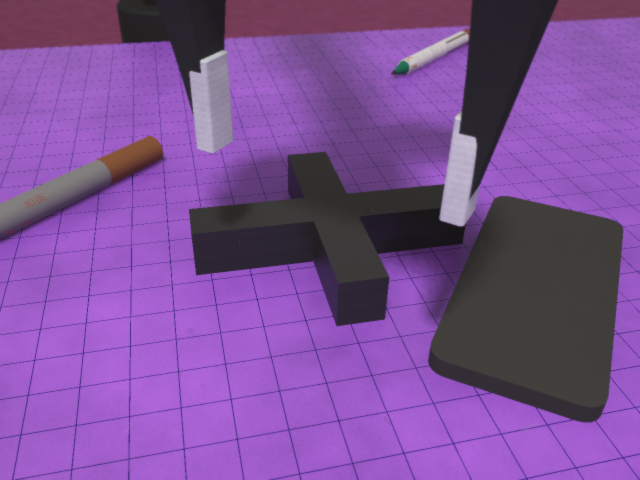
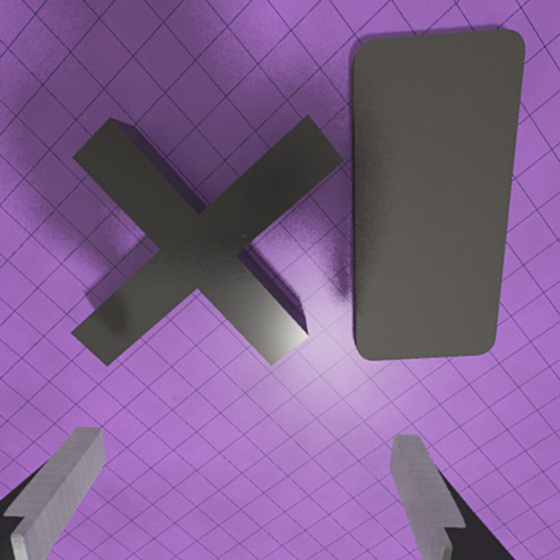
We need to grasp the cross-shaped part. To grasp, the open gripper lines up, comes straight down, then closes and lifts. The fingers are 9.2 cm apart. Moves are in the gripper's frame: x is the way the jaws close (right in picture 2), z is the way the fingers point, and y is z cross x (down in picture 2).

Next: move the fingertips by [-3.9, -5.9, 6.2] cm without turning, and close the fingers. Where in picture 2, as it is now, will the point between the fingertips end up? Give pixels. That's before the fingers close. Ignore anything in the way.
[172, 234]

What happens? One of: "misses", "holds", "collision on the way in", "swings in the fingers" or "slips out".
holds

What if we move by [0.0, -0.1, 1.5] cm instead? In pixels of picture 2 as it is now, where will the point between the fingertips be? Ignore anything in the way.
[251, 416]

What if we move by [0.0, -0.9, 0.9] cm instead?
[250, 405]

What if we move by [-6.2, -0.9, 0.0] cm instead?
[51, 420]

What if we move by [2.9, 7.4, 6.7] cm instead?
[312, 475]

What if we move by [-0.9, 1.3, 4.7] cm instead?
[237, 398]

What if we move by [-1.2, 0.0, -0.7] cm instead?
[204, 465]

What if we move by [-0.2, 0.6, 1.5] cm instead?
[246, 432]
